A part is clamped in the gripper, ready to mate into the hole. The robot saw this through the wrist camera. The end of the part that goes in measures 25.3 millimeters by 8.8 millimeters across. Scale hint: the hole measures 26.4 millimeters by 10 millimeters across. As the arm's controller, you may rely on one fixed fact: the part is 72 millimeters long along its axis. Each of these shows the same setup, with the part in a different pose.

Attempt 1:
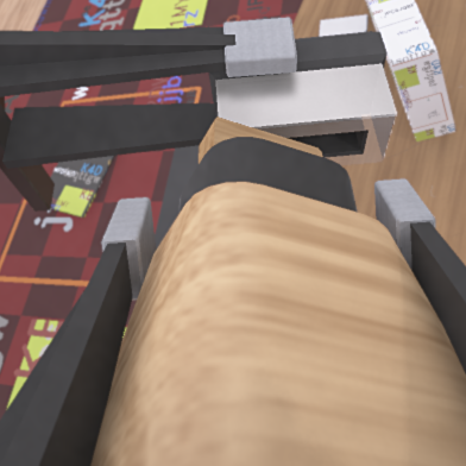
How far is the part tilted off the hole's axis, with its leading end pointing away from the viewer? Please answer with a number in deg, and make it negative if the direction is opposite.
14
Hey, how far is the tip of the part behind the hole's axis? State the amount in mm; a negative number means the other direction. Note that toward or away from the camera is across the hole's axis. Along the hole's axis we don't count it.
-9.6
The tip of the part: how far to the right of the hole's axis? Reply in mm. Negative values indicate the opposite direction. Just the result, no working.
-10.1
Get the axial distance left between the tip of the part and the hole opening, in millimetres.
2.8

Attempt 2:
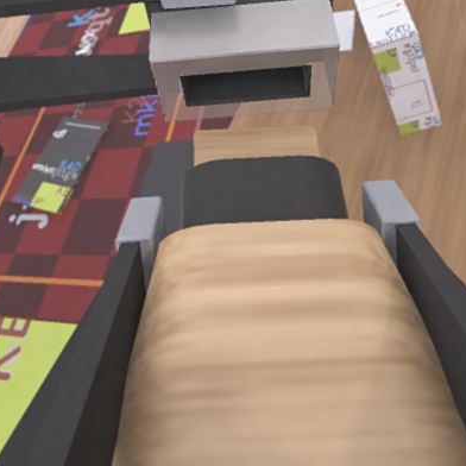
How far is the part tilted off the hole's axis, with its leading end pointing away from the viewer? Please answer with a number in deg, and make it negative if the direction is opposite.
0
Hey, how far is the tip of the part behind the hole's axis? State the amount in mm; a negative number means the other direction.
7.0
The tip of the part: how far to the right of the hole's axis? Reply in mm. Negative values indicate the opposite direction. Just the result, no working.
0.3
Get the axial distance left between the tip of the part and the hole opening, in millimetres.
8.7

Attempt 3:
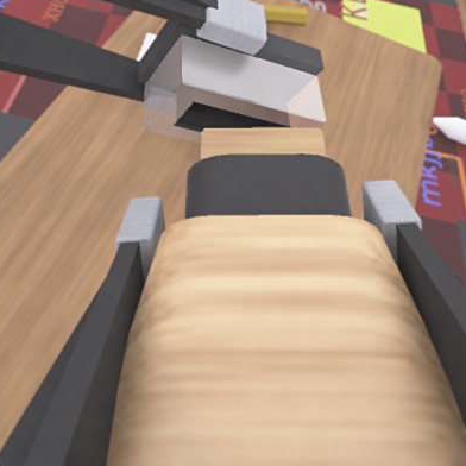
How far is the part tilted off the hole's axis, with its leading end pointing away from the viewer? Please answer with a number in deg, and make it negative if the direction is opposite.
4
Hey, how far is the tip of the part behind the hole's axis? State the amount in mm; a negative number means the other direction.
-11.9
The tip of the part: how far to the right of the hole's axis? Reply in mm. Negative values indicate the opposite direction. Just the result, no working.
5.8
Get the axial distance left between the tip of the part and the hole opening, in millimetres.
11.0

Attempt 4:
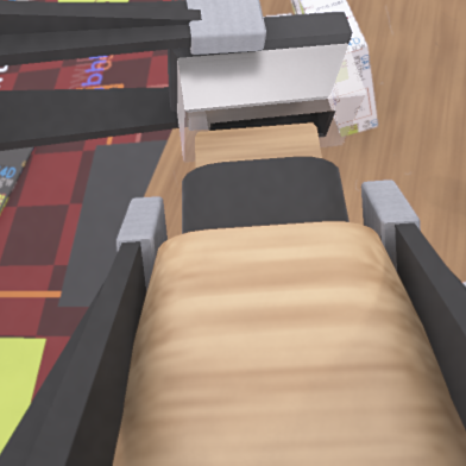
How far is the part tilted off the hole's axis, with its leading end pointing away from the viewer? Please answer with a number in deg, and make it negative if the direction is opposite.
2
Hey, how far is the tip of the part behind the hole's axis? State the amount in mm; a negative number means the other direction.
-4.1
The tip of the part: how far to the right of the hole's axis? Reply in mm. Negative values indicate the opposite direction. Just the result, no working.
-3.6
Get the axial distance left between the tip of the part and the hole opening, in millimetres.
3.2

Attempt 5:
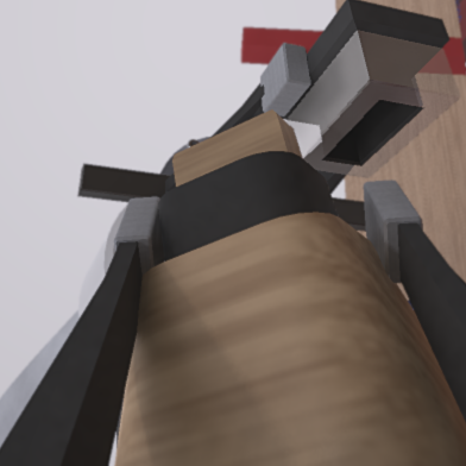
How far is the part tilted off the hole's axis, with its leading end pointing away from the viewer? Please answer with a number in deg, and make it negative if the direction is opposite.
-3
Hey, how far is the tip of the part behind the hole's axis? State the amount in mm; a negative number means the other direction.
-16.3
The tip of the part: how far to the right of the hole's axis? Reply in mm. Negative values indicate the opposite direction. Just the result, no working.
-30.5
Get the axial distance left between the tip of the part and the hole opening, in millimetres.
6.3

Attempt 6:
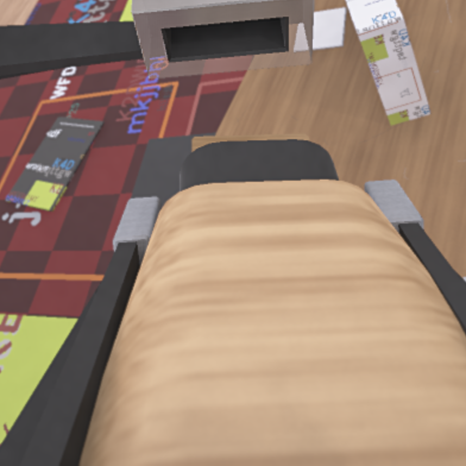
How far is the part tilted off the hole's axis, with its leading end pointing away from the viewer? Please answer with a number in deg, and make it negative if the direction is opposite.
14
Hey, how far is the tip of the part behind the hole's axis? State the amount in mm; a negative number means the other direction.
16.4
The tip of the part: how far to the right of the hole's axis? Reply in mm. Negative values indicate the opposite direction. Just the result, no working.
2.8
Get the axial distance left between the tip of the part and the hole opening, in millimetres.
18.1

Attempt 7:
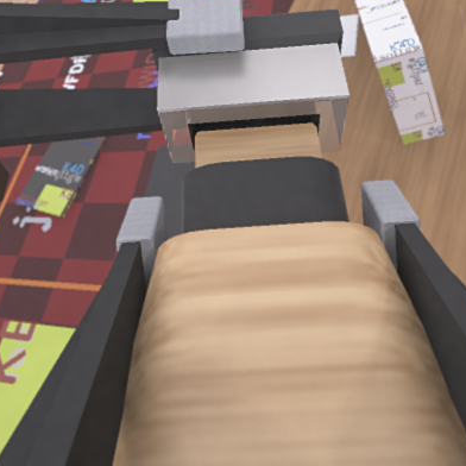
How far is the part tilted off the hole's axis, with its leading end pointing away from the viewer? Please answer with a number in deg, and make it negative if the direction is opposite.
0
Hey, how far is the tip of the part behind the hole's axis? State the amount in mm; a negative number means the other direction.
0.0
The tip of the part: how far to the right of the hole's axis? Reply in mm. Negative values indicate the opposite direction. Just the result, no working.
0.2
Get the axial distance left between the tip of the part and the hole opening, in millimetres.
1.2

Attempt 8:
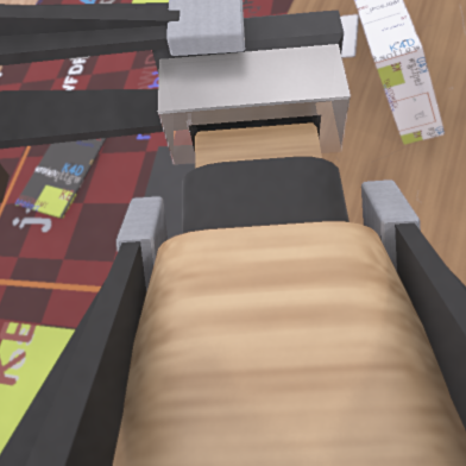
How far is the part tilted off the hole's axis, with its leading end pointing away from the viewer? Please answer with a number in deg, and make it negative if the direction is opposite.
0
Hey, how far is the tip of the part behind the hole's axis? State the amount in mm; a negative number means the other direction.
0.0
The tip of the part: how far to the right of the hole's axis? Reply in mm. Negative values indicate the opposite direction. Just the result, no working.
0.0
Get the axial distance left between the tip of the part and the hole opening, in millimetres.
0.9
